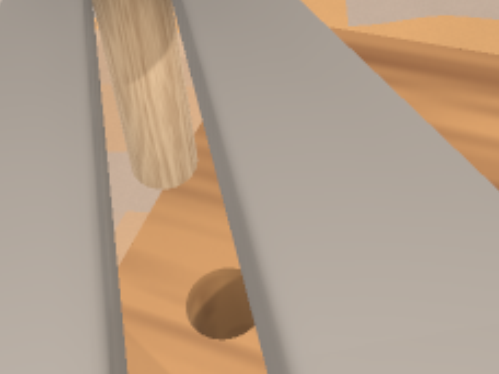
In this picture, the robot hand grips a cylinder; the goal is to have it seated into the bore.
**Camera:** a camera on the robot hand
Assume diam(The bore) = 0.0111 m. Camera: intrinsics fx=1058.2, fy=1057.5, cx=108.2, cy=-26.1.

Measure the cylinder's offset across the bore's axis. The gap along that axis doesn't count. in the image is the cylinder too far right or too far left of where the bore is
too far left

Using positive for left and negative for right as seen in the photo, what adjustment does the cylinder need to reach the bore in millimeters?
-1 mm

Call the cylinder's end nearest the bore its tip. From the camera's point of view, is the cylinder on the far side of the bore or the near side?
The far side

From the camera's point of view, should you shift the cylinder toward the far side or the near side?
The near side

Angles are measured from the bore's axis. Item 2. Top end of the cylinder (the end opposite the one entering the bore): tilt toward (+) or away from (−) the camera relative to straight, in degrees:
5°

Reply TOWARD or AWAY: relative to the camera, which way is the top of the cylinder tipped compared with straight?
TOWARD

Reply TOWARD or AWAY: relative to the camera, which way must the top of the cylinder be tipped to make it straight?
AWAY

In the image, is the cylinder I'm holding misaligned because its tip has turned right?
No

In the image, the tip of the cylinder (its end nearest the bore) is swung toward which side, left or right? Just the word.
left

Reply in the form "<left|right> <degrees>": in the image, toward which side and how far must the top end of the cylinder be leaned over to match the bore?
left 6
